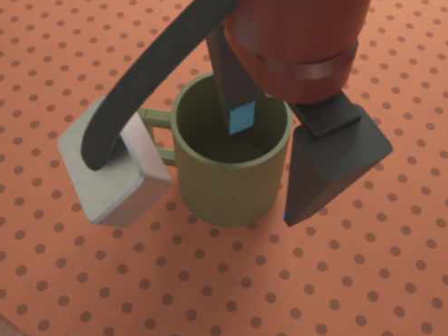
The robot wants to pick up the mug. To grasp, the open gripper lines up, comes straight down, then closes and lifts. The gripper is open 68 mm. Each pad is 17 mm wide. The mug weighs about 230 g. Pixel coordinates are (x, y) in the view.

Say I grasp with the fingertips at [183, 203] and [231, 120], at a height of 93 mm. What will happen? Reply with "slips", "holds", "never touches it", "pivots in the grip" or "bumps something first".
never touches it
